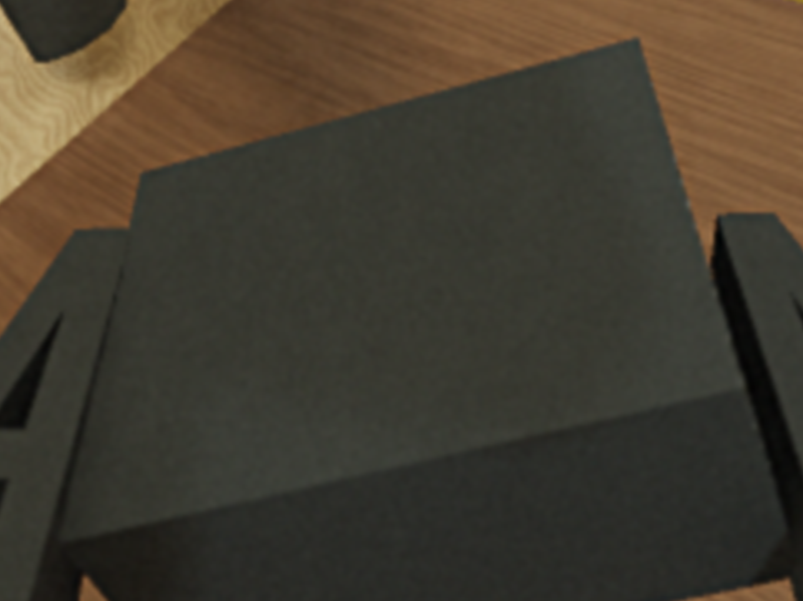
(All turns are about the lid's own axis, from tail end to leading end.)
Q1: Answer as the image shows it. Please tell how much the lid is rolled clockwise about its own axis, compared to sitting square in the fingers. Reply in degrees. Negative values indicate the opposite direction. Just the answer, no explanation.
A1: -17
